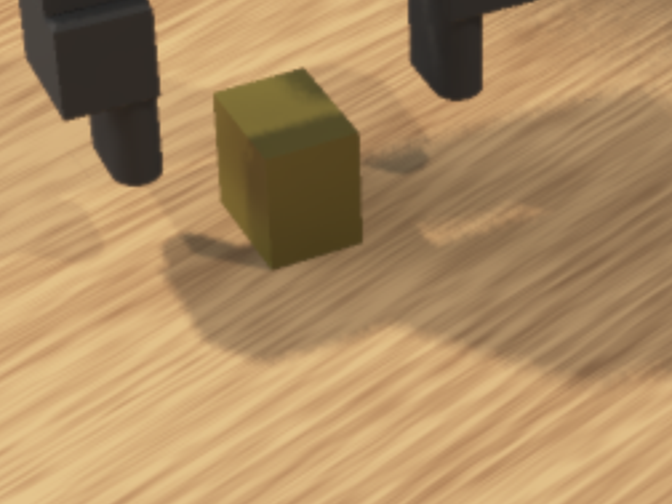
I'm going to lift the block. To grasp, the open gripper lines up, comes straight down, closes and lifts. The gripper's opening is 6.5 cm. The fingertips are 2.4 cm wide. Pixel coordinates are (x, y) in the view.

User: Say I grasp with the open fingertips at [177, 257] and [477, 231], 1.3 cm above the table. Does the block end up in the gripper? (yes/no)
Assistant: no
